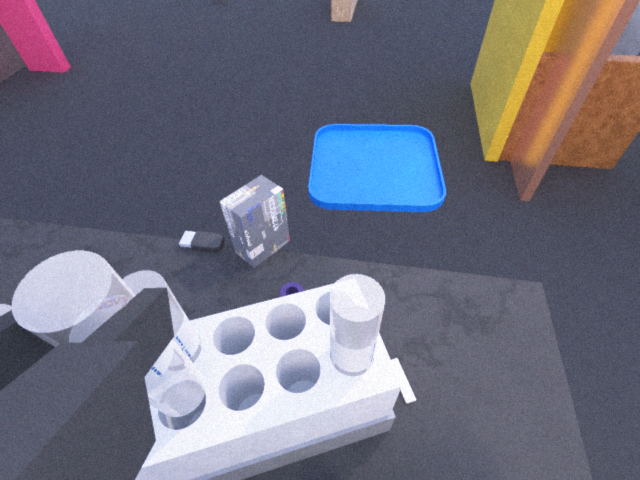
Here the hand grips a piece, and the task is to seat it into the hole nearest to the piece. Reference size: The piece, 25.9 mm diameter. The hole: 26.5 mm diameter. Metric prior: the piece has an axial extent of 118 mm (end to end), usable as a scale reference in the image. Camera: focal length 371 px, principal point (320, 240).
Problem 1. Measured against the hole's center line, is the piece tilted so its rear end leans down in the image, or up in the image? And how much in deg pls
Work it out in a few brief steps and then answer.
Tip at (181, 391)
50 mm back along its center line: (148, 362)
If it were straight, that would be at (146, 352)
The difference has a component of 10.7 px down in the image
At about 2.33 px/mm, that's 10.7 / 2.33 = 4.6 mm
Its rear end leans asin(4.6 / 50) = 5° that way, so its tip points up in the image
=> 5° down
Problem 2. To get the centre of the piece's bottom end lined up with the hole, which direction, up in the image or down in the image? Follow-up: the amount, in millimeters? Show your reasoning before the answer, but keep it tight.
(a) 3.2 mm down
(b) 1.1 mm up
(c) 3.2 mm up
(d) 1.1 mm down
Tip at (181, 391), hole at (182, 403)
Gap along the axis ≈ 11.0 mm
Pushed straight in, it lands at (187, 397)
Its miss has a component of 6.2 px up in the image
Scale that way ≈ 1.91 px/mm
Offset = 6.2 / 1.91 = 3.2 mm
=> a
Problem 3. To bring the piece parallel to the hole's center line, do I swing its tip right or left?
right
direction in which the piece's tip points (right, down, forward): [-0.02, 0.58, 0.82]
